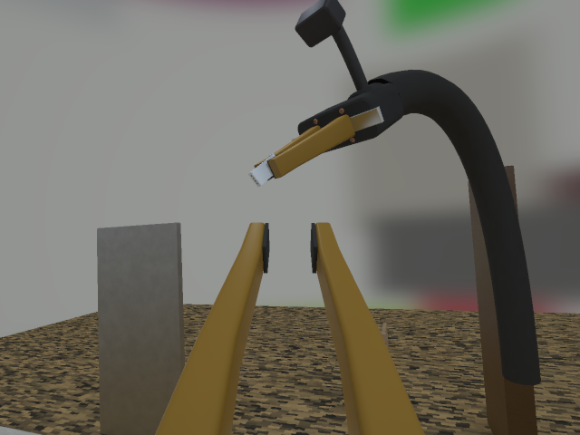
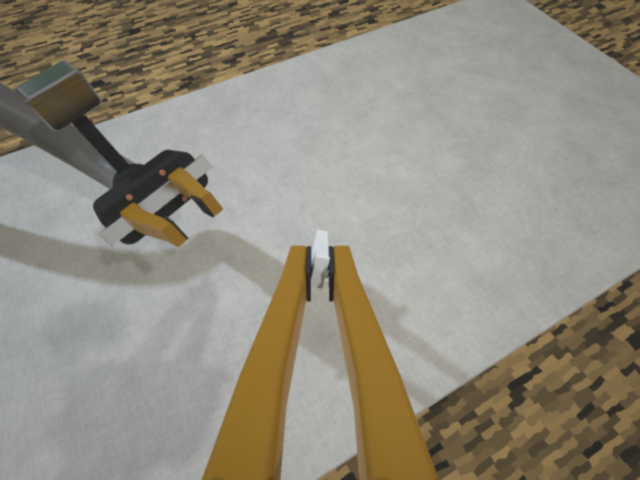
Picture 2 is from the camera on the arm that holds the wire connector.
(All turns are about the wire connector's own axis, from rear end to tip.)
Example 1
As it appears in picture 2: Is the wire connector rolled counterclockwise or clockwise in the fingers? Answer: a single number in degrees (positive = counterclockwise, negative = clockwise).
-12
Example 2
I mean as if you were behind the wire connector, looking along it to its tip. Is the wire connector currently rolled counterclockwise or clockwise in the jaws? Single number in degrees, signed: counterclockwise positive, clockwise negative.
-12
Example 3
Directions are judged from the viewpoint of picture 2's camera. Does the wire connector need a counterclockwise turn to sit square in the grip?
Yes
